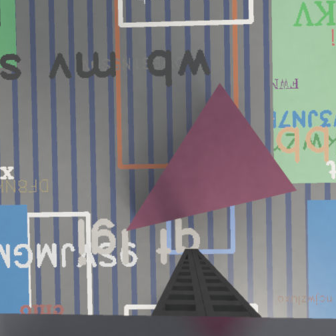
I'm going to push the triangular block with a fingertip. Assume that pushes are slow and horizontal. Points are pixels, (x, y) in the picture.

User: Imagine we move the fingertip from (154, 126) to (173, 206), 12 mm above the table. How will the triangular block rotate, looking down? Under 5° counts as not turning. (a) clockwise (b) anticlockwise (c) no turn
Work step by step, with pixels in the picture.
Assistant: In the picture, it goes mostly down.
The center of mass is at (209, 167).
The push's line passes left of the center of mass.
Pushing down, left of the center of mass, turns it counterclockwise.
Answer: b
